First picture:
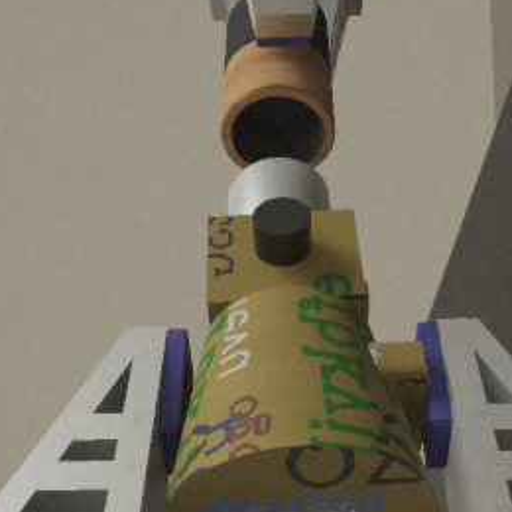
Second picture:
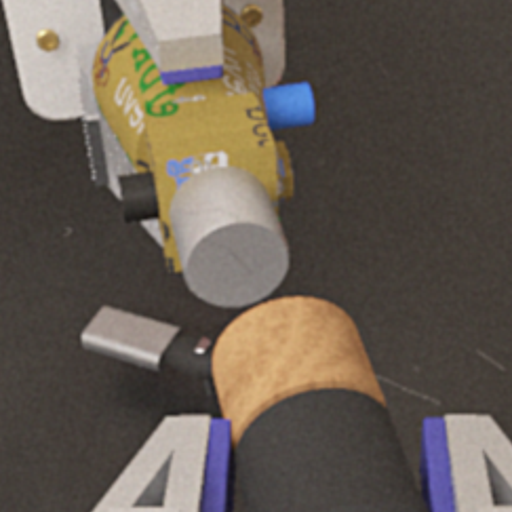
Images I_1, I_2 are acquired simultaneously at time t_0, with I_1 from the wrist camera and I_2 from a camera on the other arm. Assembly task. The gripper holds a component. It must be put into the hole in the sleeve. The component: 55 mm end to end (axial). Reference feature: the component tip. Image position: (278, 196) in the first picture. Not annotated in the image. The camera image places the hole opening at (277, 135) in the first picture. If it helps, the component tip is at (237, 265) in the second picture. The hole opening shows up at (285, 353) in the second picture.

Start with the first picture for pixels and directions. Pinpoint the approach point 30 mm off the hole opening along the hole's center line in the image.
(278, 265)
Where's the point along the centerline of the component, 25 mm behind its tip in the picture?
(286, 322)
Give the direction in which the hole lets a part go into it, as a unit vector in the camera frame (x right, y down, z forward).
[0.00, -0.69, 0.72]
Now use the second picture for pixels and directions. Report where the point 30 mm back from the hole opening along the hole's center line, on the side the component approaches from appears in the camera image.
(240, 211)
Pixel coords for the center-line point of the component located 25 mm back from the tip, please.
(207, 169)
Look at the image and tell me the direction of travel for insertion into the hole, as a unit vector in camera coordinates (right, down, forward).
[0.23, 0.68, -0.70]
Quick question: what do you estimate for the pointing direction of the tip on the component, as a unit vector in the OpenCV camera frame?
[0.23, 0.65, -0.72]
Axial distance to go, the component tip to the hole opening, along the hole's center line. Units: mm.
18.3 mm
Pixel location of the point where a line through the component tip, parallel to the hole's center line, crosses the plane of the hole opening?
(264, 357)
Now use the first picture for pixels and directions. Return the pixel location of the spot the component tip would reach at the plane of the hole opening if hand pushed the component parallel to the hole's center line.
(277, 121)
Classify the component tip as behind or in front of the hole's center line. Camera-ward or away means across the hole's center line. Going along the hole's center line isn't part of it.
In front
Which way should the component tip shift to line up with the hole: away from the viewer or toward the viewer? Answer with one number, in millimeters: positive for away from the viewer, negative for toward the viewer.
2.6
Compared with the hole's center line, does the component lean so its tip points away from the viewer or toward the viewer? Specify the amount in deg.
0°
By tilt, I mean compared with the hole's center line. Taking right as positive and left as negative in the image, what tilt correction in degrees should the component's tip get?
2°
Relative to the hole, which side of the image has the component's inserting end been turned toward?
Left
